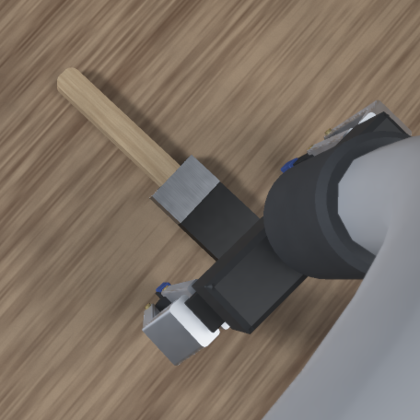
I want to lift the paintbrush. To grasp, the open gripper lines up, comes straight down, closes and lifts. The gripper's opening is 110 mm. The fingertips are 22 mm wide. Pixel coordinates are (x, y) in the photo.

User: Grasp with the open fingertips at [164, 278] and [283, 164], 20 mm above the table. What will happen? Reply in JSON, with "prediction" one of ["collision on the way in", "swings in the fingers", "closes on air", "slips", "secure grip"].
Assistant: {"prediction": "closes on air"}
